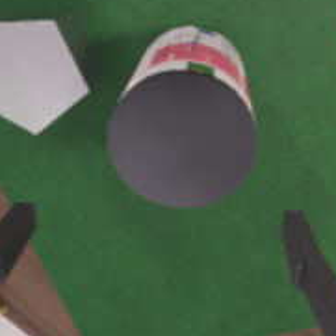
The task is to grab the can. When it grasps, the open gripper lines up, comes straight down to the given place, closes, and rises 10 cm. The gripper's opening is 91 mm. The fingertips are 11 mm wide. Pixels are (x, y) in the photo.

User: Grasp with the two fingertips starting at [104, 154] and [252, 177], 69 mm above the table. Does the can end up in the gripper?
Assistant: No
